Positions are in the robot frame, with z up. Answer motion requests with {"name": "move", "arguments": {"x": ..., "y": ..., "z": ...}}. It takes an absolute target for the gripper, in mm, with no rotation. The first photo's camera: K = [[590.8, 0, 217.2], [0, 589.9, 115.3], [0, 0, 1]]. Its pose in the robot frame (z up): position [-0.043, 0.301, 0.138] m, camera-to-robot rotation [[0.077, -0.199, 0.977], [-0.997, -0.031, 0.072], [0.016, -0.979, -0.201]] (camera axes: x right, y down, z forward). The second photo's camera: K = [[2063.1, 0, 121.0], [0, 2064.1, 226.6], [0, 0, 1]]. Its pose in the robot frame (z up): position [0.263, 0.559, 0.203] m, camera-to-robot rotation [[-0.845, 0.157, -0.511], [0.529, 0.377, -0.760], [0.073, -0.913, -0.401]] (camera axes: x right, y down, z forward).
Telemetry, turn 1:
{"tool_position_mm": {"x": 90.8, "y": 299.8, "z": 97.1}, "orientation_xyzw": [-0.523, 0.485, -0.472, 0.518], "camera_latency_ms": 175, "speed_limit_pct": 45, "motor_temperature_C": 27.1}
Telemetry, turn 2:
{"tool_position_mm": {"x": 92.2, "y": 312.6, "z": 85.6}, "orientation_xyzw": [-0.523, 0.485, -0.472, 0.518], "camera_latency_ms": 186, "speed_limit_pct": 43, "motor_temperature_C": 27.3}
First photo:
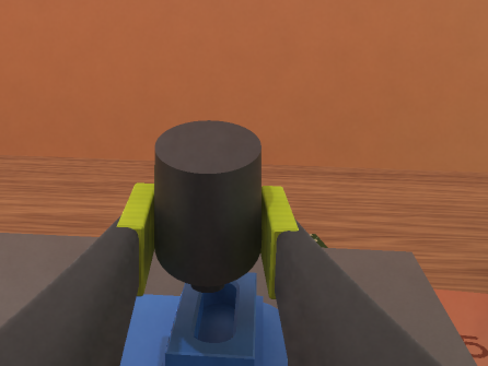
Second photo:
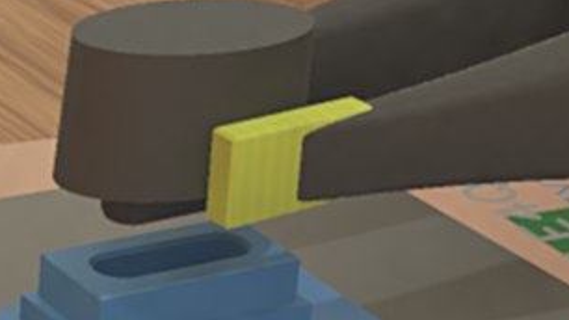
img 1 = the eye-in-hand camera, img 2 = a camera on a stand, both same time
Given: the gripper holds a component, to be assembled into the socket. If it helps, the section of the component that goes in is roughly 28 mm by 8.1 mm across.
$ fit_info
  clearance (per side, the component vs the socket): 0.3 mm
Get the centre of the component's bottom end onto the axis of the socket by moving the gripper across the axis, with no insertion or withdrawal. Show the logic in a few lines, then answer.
Now at {"x": 92.2, "y": 312.6, "z": 85.6}
Move by {"x": -2.0, "y": -2.4, "z": 0.0}
x: 92.2 - 2.0 = 90.2
y: 312.6 - 2.4 = 310.2
z: 85.6 + 0.0 = 85.6
Final answer: {"name": "move", "arguments": {"x": 90.2, "y": 310.2, "z": 85.6}}

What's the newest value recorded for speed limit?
43%

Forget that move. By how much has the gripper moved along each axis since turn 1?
{"x": 1.4, "y": 12.8, "z": -11.5}

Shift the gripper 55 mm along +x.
{"name": "move", "arguments": {"x": 147.2, "y": 312.6, "z": 85.6}}
